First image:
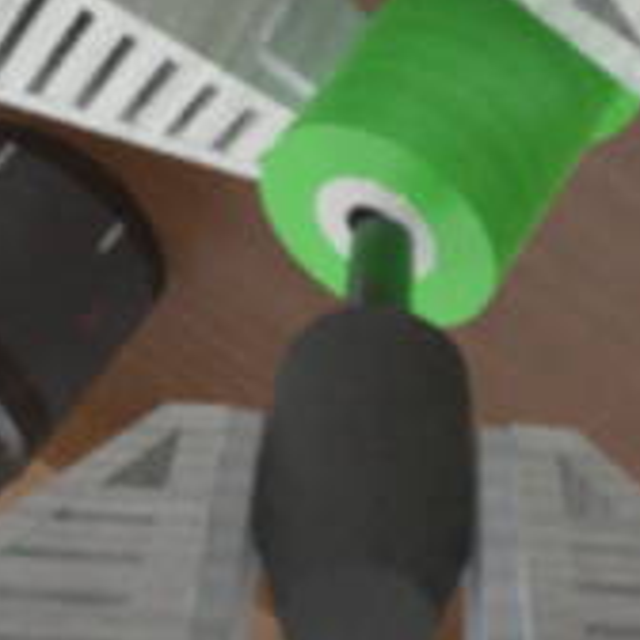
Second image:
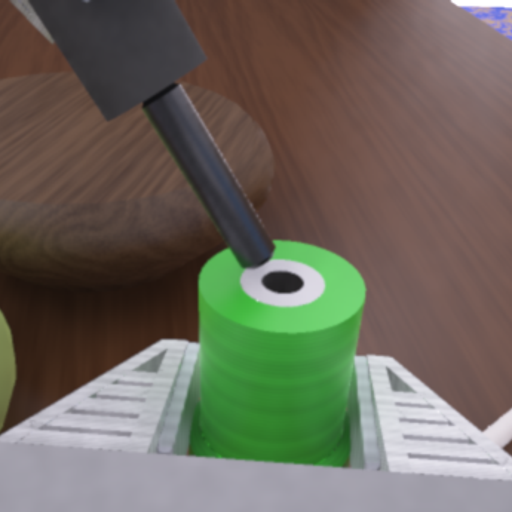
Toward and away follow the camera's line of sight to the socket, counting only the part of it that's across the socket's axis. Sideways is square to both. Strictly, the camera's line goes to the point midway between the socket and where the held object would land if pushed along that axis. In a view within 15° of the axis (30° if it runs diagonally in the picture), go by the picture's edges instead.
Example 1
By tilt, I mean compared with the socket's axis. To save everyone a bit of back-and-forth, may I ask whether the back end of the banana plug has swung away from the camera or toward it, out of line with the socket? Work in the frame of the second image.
Away

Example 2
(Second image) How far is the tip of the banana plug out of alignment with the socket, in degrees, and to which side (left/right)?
33 degrees, right

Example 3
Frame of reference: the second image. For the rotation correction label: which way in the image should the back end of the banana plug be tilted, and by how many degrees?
Right, 33°

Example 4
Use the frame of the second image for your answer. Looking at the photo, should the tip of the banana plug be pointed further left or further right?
It should be pointed further left.

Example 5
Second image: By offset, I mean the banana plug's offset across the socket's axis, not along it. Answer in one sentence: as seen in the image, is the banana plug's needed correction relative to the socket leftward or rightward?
Its needed correction is rightward.

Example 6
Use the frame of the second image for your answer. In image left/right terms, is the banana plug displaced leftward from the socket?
Yes
